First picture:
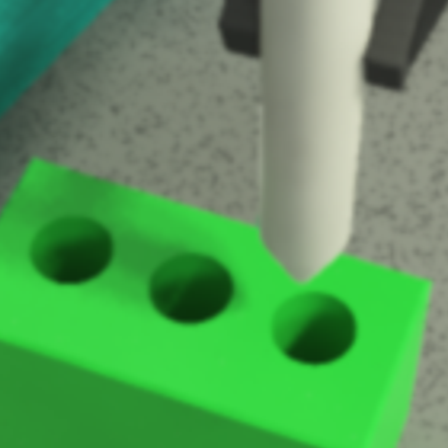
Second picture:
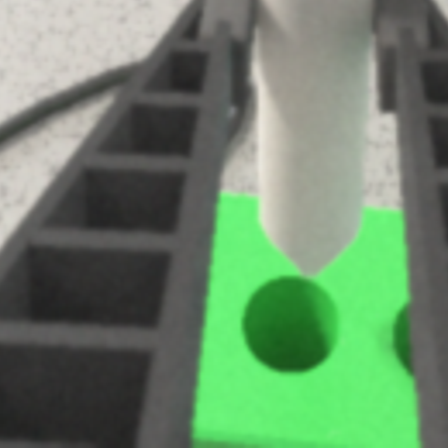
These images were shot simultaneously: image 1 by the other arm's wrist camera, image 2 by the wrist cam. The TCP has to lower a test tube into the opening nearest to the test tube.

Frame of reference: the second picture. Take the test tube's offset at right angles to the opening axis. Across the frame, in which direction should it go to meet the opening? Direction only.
left
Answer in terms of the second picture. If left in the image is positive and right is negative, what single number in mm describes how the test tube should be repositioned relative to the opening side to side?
+3 mm
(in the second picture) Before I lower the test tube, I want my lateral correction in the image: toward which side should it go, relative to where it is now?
The left.
